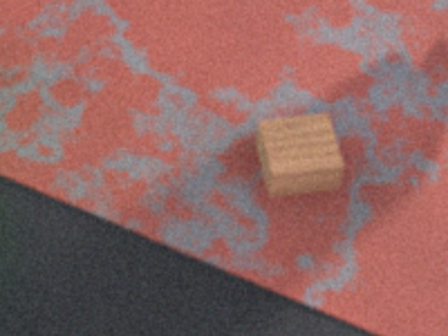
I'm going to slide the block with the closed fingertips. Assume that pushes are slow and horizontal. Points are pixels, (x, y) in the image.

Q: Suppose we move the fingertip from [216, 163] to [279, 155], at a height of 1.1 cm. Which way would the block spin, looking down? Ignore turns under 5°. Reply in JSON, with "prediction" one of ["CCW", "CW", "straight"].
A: {"prediction": "straight"}
